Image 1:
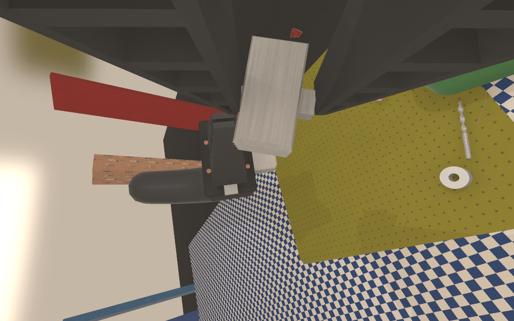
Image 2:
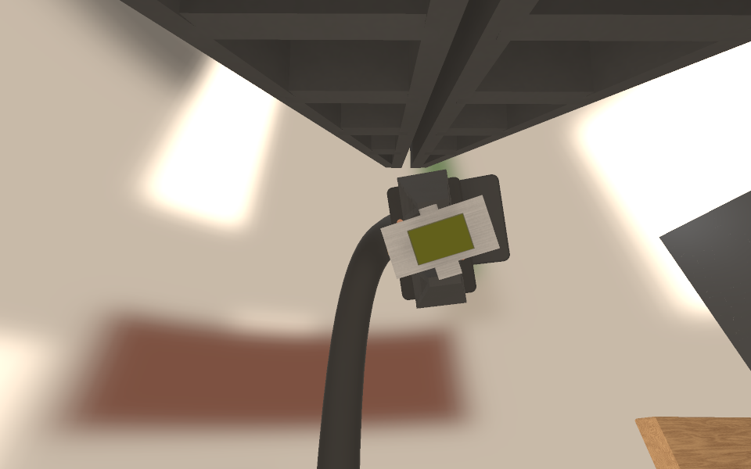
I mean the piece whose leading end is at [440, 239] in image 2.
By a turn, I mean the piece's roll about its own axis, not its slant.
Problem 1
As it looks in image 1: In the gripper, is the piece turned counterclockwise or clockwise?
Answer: clockwise
